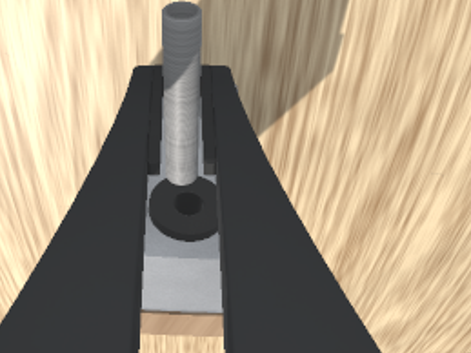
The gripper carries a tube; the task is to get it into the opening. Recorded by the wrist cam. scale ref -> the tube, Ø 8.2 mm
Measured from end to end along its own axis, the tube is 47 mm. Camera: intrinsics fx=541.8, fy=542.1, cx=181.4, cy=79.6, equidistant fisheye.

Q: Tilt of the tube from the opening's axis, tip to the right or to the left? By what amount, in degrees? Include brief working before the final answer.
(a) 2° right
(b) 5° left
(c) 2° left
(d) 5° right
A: Tip at (181, 173)
30 mm back along its center line: (181, 78)
If it were straight, that would be at (193, 79)
The difference has a component of 12.1 px to the left
At about 4.59 px/mm, that's 12.1 / 4.59 = 2.6 mm
Its tail end leans asin(2.6 / 30) = 5° that way, so its tip points to the right
=> d
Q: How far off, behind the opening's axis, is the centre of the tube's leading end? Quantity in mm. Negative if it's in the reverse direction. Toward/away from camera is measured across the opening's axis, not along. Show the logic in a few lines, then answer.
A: Tip at (181, 173), opening at (188, 202)
Gap along the axis ≈ 21.5 mm
Pushed straight in, it lands at (175, 224)
Its miss has a component of 23.4 px toward the viewer
Scale that way ≈ 2.69 px/mm
Offset = 23.4 / 2.69 = 8.7 mm
=> -8.7
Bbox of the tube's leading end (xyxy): [165, 162, 197, 185]
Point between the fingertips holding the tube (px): (181, 71)
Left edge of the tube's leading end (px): (165, 172)
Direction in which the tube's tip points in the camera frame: [0.00, 0.80, 0.60]
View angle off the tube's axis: 43°
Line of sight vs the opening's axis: 40°
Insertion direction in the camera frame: [-0.09, 0.79, 0.60]
